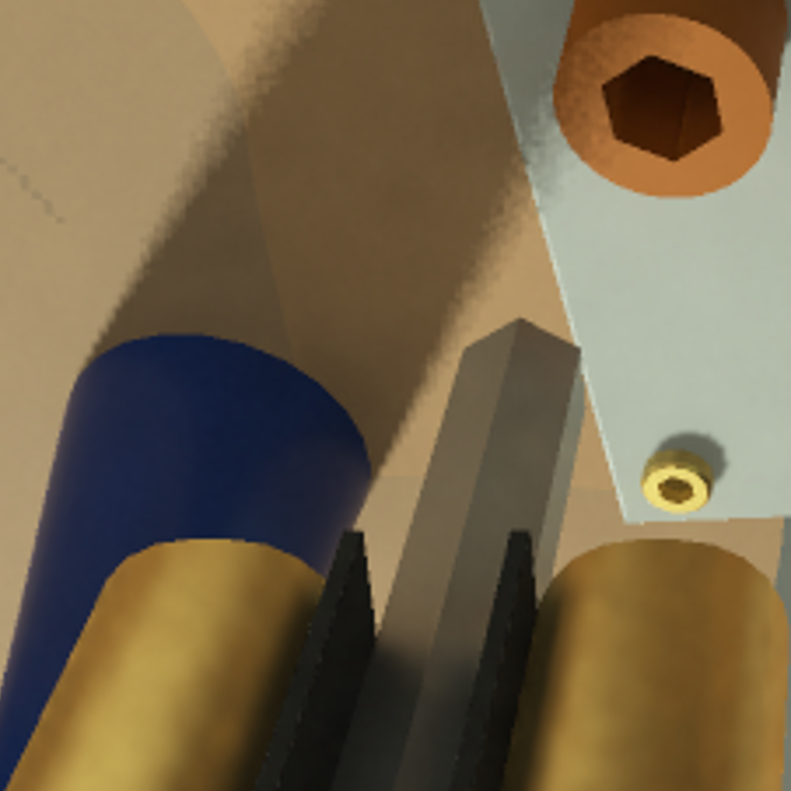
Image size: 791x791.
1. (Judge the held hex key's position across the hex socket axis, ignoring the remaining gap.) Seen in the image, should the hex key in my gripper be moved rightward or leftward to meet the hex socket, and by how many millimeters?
Rightward, 4.6 mm
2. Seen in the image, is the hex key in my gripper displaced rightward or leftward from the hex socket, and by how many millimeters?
Leftward, 4.6 mm
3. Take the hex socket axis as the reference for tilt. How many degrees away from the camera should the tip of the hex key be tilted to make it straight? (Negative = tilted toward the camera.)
-16°
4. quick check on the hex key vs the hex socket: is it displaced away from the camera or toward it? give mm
away from the camera, 3.8 mm
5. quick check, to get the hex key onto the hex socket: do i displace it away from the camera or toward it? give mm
toward the camera, 3.8 mm
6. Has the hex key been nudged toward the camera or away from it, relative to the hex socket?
Away from it
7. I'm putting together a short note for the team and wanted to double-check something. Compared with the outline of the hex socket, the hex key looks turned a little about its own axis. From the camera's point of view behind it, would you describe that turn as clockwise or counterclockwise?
Clockwise
